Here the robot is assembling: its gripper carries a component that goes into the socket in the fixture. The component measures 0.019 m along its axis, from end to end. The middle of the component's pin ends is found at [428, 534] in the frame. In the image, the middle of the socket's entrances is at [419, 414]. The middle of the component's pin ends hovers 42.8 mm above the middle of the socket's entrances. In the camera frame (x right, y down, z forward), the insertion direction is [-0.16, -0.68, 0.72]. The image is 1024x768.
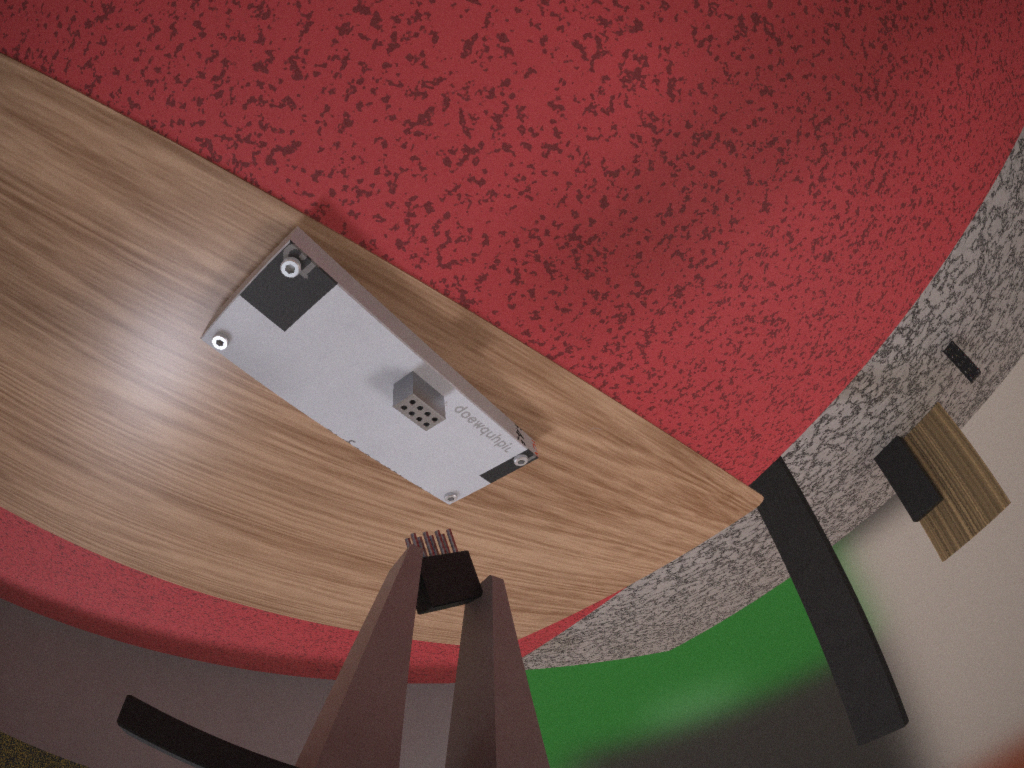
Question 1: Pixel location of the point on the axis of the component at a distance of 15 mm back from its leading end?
[446, 589]
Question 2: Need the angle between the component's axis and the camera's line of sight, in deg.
74°
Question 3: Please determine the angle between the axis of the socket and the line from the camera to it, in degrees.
46°
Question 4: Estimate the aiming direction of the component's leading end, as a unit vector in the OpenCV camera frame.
[-0.35, -0.80, 0.49]
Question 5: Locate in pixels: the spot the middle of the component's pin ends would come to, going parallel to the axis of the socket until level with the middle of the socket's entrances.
[421, 413]
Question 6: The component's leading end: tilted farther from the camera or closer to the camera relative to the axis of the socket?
Closer
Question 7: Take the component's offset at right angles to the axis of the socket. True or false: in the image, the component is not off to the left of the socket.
True
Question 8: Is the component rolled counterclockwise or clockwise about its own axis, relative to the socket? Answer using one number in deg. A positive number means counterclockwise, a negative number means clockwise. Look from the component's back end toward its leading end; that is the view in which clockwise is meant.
23
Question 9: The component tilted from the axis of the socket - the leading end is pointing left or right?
Left
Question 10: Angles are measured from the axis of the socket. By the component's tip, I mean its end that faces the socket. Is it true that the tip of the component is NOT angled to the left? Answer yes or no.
no
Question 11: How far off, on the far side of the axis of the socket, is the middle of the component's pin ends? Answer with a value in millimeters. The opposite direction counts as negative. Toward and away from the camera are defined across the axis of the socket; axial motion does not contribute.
-0.3
